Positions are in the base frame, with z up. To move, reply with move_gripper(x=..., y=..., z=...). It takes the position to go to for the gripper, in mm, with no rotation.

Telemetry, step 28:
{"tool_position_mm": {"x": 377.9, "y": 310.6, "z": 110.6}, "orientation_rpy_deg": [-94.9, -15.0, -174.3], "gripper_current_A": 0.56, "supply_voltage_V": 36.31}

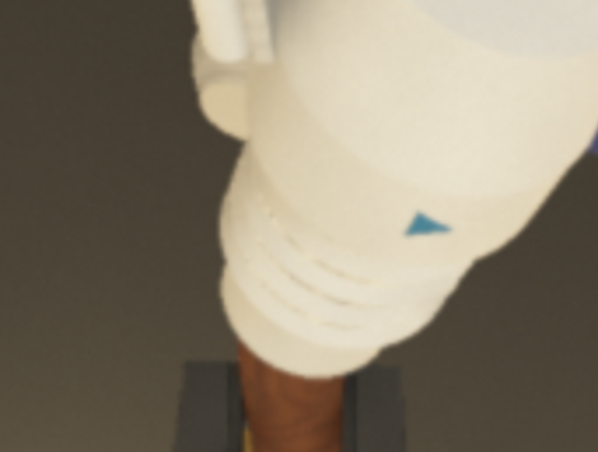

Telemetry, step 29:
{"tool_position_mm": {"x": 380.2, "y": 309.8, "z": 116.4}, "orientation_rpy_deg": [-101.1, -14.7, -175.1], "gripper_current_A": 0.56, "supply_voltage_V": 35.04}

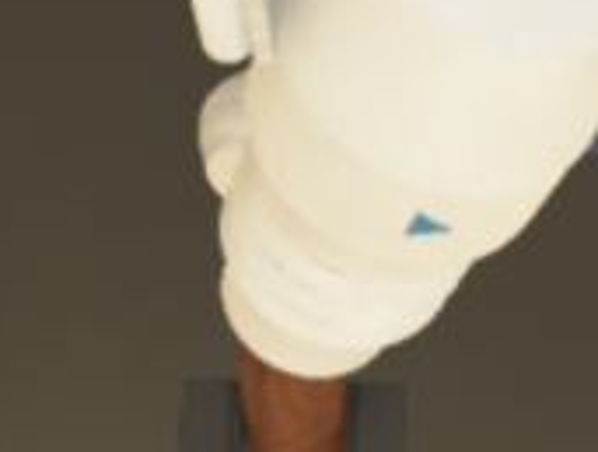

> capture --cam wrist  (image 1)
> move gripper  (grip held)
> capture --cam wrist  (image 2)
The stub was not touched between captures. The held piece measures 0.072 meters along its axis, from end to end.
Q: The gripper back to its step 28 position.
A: move_gripper(x=377.9, y=310.6, z=110.6)

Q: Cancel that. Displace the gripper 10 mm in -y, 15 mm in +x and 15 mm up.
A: move_gripper(x=395.2, y=299.8, z=131.4)

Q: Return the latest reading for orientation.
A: [-101.1, -14.7, -175.1]
